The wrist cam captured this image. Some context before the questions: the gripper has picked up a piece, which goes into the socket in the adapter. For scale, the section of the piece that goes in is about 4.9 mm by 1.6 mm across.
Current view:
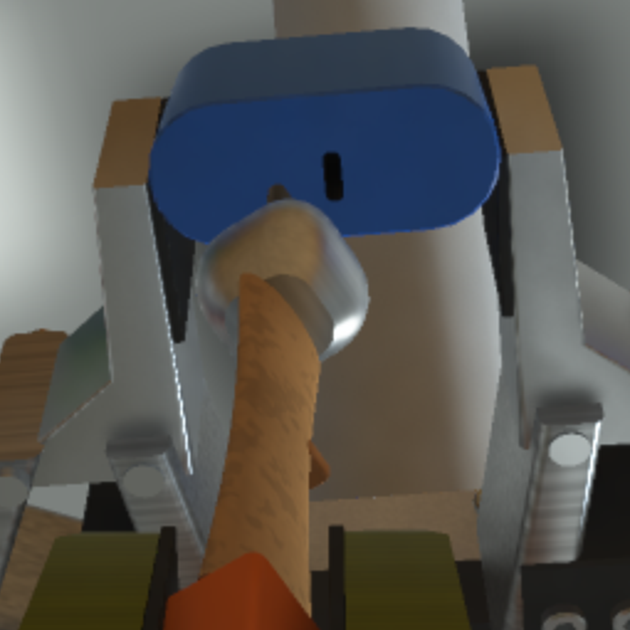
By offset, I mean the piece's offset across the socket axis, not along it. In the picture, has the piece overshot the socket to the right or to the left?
It has overshot to the left.
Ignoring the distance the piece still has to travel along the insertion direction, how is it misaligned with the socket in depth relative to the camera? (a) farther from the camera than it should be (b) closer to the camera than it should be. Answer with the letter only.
b
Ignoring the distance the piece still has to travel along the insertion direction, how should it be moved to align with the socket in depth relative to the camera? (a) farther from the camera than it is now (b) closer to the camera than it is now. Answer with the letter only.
a
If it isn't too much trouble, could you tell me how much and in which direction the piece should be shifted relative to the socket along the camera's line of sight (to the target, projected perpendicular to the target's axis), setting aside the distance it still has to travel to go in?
1.7 mm away from the camera
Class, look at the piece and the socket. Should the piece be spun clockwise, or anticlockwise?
clockwise
